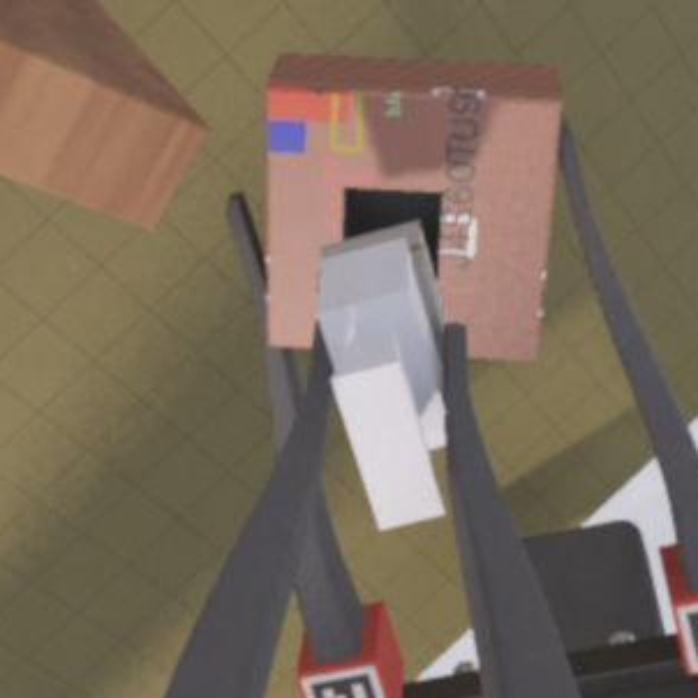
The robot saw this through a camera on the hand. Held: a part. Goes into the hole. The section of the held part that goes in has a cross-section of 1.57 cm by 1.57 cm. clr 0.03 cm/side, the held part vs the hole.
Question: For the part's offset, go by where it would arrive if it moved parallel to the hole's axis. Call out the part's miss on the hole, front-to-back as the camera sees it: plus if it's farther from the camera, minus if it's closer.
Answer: -2.6 mm
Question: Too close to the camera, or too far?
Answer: Too close.
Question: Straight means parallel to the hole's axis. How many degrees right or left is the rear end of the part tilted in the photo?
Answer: 4° right.
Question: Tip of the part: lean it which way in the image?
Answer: Right
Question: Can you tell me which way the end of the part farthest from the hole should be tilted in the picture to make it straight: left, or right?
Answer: Left
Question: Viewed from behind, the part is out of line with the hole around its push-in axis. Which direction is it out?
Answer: Counterclockwise
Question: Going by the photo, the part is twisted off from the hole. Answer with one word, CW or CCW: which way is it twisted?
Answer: CCW
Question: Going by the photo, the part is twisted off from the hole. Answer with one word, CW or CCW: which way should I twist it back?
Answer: CW
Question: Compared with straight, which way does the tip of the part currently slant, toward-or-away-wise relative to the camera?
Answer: Away from the camera
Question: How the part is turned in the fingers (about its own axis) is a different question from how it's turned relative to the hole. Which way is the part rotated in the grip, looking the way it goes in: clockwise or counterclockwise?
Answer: counterclockwise
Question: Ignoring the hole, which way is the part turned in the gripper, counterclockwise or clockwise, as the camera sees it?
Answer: It's turned counterclockwise in the gripper.
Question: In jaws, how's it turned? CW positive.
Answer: -18°
